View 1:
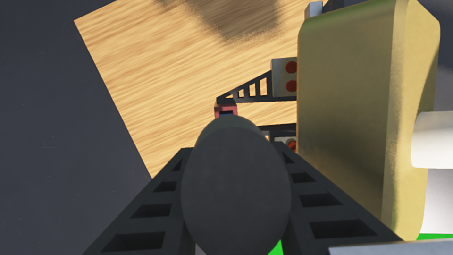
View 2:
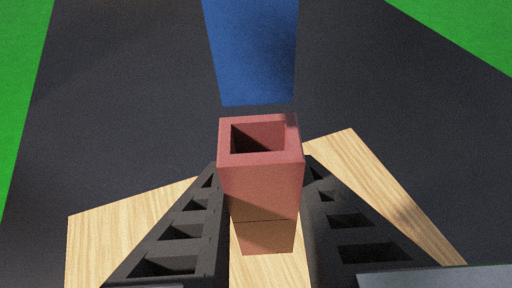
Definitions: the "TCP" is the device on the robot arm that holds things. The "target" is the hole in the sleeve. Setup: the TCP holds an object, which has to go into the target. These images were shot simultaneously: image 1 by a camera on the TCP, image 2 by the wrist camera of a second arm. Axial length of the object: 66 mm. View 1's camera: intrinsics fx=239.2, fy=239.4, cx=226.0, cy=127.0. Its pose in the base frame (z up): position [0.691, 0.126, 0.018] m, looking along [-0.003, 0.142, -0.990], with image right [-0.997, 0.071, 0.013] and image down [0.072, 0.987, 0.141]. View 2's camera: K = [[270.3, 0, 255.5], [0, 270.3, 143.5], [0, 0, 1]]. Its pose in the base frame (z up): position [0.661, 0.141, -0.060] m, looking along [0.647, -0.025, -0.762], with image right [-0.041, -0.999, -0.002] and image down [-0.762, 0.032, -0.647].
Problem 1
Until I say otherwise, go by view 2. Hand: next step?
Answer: It's lined up and straight, so slide it straight in.
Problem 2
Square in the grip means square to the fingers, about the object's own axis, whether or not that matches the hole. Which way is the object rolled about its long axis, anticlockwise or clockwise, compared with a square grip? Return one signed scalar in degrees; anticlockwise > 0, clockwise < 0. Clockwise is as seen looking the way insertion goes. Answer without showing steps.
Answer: 0
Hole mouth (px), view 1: (226, 120)
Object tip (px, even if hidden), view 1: (227, 124)
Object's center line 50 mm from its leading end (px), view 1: (232, 165)
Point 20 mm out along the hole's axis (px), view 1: (227, 129)
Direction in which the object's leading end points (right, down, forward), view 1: [-0.02, -0.19, 0.98]
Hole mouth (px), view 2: (259, 136)
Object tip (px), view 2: (256, 90)
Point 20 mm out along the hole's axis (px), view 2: (250, 15)
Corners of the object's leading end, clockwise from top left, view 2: (226, 79), (285, 75), (290, 102), (224, 107)
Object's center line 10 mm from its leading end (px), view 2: (251, 18)
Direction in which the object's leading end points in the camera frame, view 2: [0.06, 0.64, 0.76]
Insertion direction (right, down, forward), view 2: [0.06, 0.64, 0.76]
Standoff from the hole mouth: 10 mm
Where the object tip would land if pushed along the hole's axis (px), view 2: (259, 136)
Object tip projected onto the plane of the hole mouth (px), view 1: (226, 120)
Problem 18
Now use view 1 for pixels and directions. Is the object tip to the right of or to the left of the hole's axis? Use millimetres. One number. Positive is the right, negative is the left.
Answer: 0
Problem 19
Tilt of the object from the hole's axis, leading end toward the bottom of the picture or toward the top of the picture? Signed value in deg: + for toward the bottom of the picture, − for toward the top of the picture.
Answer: 0
